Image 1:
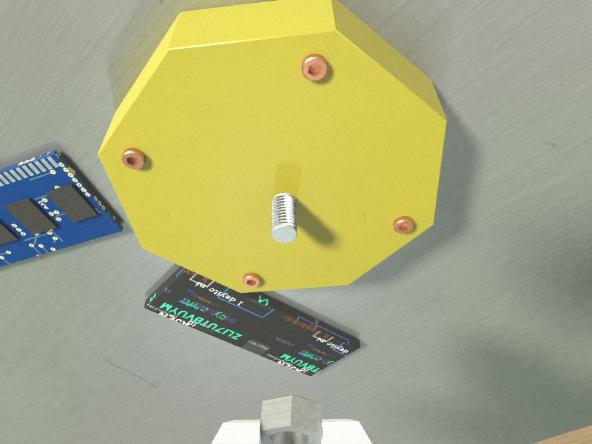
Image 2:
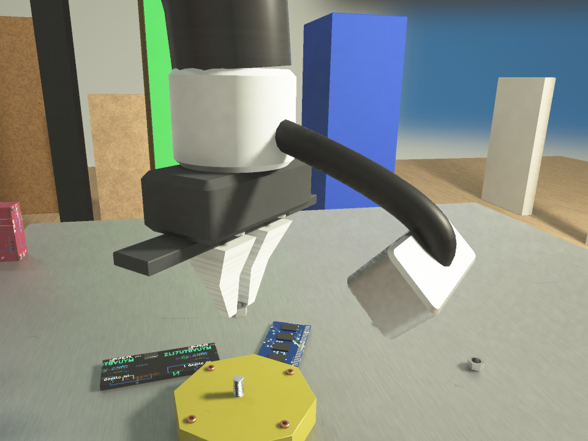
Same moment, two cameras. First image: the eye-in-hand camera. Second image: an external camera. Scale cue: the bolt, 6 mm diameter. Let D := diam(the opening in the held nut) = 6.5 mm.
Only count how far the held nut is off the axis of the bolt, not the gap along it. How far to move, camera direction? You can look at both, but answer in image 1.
1.3 mm away from the camera.
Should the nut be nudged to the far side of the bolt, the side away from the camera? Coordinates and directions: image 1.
Yes
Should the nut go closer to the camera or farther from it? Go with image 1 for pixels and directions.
Farther
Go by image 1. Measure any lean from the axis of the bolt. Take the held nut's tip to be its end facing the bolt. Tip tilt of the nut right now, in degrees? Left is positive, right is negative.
-3.9°
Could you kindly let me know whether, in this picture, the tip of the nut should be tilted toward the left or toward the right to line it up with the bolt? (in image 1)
The tip should be tilted toward the left.
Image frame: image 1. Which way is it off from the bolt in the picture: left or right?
Right
